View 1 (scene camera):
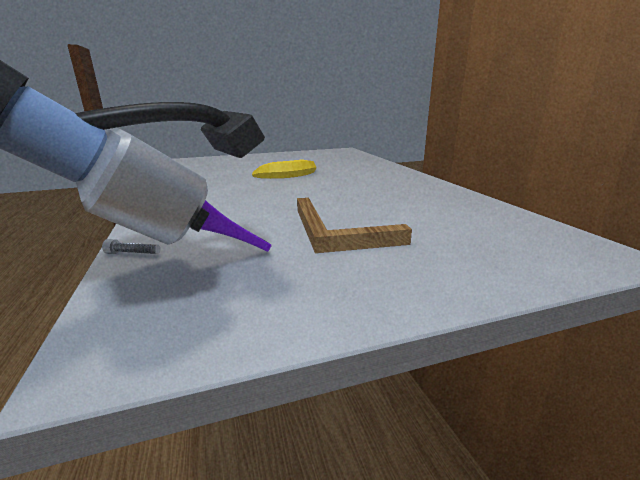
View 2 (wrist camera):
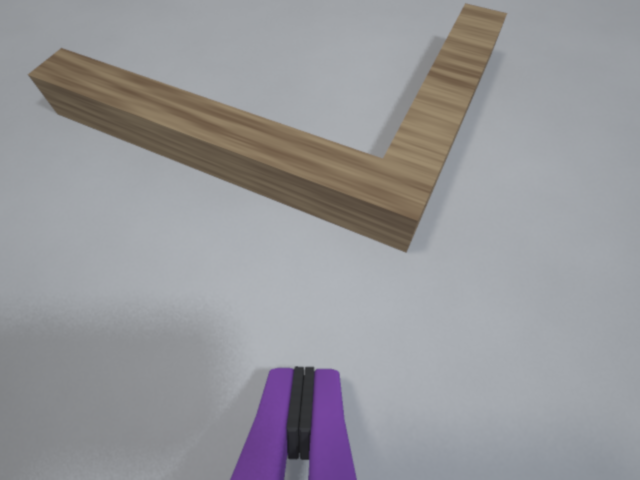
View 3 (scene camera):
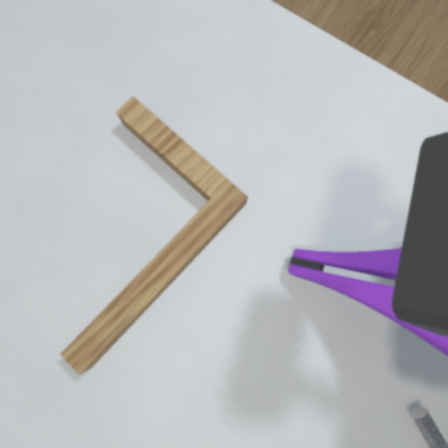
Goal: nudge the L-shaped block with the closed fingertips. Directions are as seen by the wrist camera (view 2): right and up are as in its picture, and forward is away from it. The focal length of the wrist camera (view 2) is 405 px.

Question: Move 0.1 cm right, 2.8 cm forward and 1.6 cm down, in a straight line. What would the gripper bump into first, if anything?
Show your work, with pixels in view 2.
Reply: Path of the gripper's tip: (304, 379) to (309, 400)
Height above the table: 0.8 cm to -2.4 cm
After 0.6 cm, a finger hits the table at (308, 395).
Answer: The table

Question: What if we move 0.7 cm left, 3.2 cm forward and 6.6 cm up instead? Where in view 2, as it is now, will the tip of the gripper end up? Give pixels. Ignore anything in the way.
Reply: (286, 140)
